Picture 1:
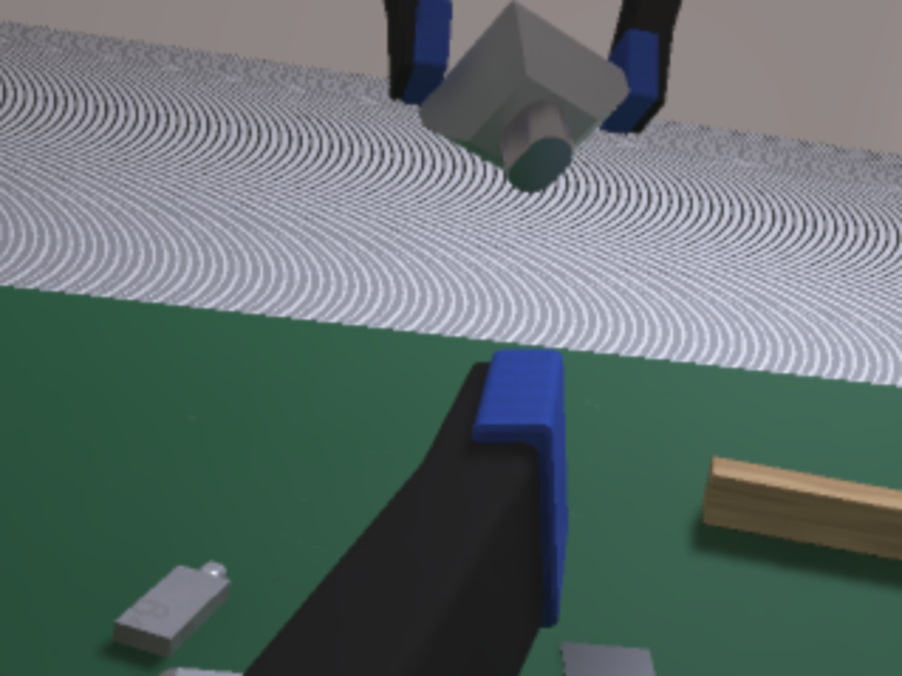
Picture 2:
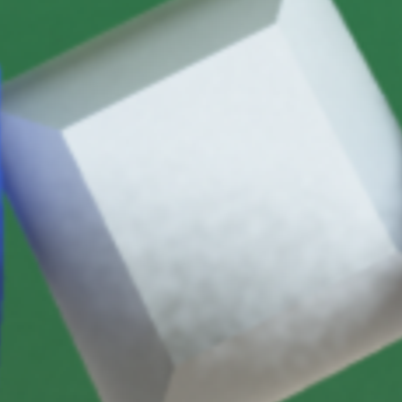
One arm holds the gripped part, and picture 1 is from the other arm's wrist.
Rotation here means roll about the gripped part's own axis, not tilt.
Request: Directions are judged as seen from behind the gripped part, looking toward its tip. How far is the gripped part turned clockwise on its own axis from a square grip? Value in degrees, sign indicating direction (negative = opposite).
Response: -26
